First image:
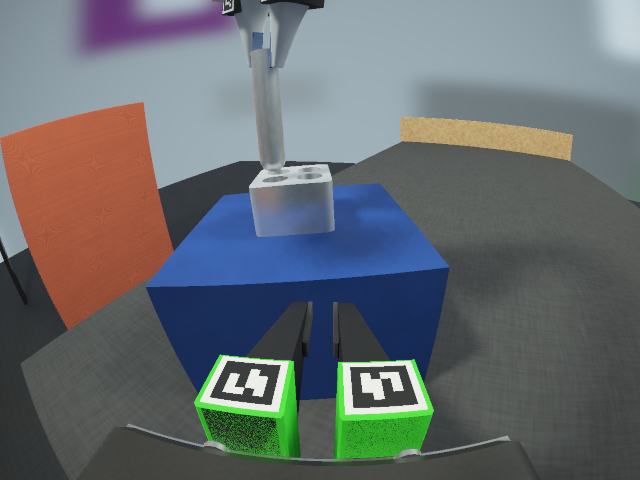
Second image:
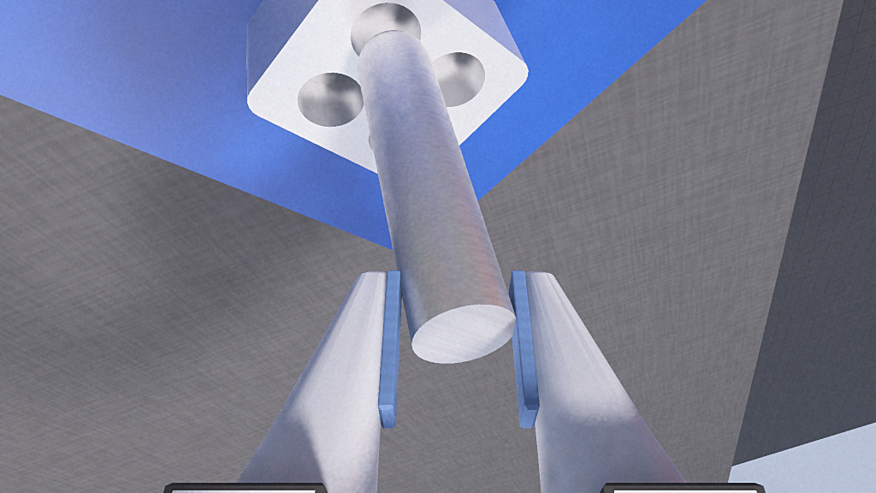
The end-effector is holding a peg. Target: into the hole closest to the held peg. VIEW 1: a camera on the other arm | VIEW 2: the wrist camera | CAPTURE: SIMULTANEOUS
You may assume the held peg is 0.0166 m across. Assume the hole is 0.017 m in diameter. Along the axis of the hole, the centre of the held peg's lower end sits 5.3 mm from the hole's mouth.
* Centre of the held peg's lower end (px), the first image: (274, 171)
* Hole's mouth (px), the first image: (274, 179)
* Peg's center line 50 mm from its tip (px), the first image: (266, 94)
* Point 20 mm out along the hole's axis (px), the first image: (271, 149)
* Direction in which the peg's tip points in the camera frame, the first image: [0.05, 0.91, 0.41]
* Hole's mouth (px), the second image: (386, 36)
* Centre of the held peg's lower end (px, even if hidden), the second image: (389, 48)
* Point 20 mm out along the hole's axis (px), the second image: (399, 86)
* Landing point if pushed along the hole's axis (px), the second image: (386, 35)
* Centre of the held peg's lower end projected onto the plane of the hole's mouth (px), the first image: (274, 179)
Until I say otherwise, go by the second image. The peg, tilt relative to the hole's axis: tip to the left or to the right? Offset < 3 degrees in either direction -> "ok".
ok
